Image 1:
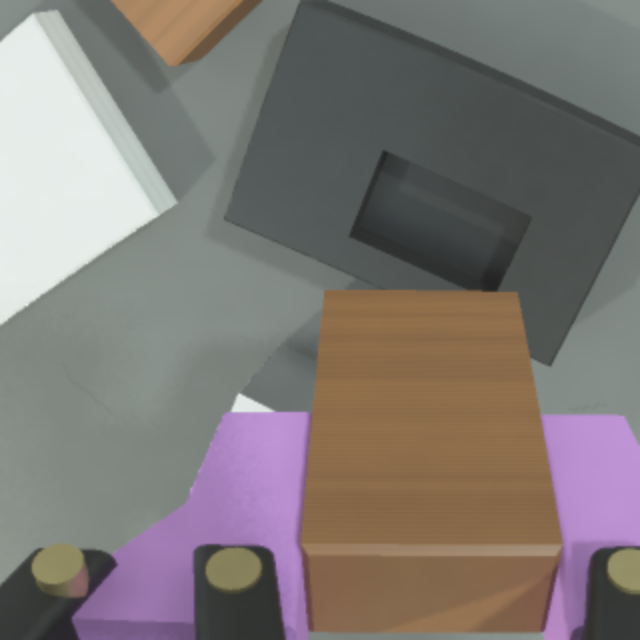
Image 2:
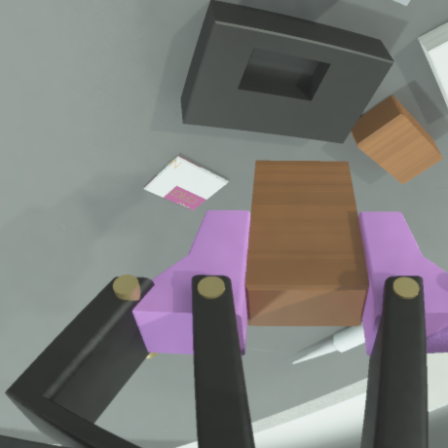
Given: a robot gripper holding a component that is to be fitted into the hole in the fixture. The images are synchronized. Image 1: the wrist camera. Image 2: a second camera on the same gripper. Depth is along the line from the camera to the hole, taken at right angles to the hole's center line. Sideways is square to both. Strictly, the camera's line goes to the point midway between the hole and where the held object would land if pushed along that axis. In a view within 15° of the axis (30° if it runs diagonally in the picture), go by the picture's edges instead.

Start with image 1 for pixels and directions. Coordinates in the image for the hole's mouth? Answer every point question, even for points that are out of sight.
[438, 226]
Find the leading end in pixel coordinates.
[419, 330]
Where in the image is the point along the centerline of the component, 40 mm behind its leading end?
[429, 586]
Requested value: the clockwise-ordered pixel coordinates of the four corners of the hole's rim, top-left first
[382, 149], [532, 216], [492, 301], [348, 236]
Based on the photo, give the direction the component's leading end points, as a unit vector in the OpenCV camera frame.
[0.01, -0.67, 0.74]
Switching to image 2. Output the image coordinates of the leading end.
[301, 179]
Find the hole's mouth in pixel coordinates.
[284, 75]
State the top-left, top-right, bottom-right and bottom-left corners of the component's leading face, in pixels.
[258, 161], [345, 162], [341, 197], [259, 196]
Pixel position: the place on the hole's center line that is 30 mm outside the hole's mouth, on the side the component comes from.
[306, 141]
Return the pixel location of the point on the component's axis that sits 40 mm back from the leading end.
[306, 304]
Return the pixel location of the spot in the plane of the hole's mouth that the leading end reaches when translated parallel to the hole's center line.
[268, 74]
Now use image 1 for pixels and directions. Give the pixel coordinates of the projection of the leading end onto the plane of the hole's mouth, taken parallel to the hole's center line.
[468, 237]
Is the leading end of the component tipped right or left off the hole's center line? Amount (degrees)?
Left, 17.3°
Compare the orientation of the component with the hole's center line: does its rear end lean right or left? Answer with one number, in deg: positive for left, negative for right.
-17.3
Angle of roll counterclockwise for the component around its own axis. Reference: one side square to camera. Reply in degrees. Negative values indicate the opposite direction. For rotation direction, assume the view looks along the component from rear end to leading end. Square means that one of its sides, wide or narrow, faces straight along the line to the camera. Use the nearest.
-3.7
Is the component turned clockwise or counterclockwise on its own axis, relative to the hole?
Counterclockwise
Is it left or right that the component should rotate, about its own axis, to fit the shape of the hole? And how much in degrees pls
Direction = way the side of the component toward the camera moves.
Right, 19.5°
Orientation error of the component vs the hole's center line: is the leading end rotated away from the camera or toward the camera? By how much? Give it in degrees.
Toward, 7.2°
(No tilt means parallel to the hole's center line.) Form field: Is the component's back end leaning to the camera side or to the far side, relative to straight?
The back end leans 7.2° to the far side.
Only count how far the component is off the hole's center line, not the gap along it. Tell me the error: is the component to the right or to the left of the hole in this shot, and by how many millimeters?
To the right, 5.1 millimeters
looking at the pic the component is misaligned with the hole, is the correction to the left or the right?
to the left
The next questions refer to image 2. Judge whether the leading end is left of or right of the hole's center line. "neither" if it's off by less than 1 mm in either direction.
Left
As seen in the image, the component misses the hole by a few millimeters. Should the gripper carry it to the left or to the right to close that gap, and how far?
To the right, 4.5 mm
